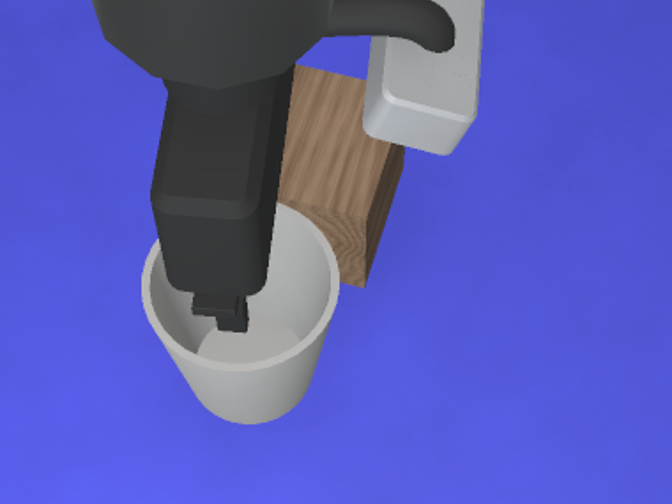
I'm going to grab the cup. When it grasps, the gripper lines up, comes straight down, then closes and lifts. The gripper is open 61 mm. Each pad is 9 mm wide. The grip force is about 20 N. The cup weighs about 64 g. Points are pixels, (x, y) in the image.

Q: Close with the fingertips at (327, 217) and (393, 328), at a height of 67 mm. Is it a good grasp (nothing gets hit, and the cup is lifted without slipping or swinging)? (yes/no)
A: no
